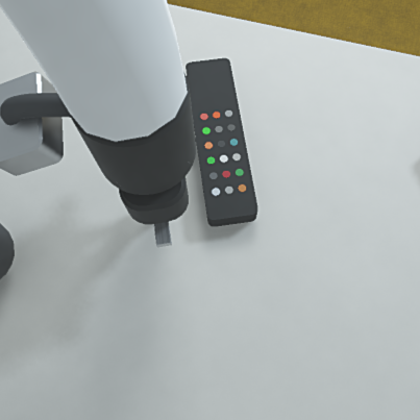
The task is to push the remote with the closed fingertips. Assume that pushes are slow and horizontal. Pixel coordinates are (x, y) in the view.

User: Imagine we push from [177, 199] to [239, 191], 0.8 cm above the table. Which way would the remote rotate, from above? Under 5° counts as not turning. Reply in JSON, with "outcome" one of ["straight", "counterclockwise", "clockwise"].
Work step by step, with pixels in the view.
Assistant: In the view, it goes mostly right.
The center of mass is at [219, 137].
The push's line passes below the center of mass.
Pushing right, below the center of mass, turns it counterclockwise.
Answer: {"outcome": "counterclockwise"}
